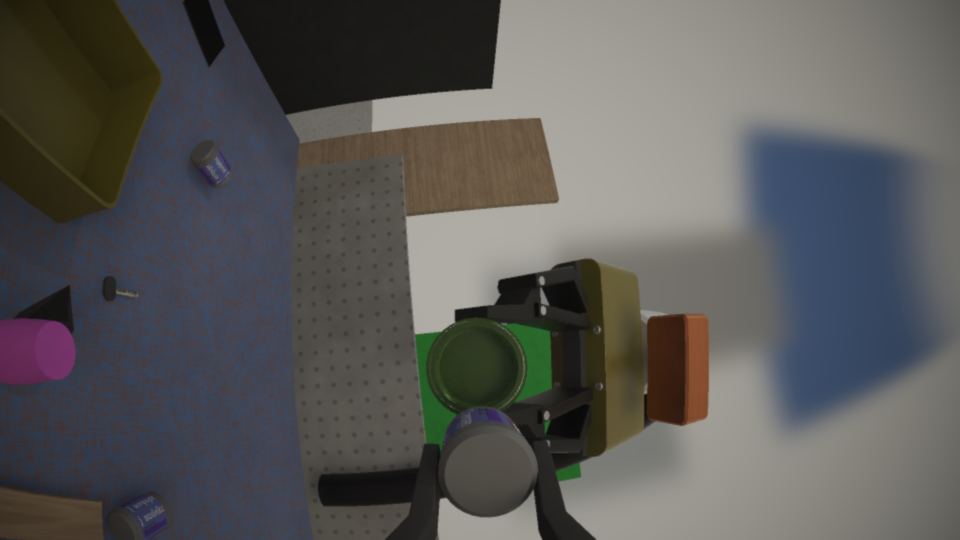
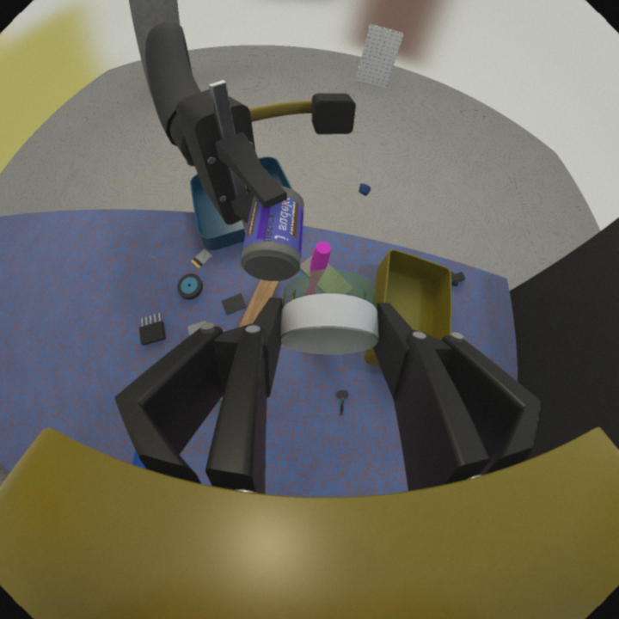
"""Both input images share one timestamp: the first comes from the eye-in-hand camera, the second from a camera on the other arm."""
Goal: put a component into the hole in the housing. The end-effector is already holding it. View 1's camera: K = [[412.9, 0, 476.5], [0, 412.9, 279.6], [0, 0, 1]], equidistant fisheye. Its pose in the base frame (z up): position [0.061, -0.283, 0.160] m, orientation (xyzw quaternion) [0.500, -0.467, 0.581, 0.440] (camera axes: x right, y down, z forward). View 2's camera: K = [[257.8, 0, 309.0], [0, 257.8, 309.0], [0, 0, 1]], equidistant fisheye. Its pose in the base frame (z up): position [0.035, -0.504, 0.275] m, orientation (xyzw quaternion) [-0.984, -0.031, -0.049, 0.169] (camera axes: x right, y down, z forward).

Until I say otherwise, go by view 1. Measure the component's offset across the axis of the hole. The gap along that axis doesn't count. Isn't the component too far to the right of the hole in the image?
Yes
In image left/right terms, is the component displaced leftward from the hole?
No
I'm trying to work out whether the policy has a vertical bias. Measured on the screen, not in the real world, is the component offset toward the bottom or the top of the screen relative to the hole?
Bottom
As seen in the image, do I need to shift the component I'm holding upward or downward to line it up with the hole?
upward
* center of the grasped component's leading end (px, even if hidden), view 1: (481, 441)
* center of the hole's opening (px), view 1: (476, 368)
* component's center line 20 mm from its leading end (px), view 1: (484, 454)
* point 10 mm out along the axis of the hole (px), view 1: (476, 369)
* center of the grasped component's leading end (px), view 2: (269, 269)
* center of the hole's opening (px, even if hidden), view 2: (329, 293)
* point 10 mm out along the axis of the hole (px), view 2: (329, 275)
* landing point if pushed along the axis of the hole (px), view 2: (267, 289)
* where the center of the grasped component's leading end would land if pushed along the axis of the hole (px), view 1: (481, 436)
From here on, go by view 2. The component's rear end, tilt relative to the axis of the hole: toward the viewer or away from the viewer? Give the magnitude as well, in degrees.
toward, 3 degrees
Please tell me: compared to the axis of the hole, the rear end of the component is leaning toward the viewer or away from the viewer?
toward
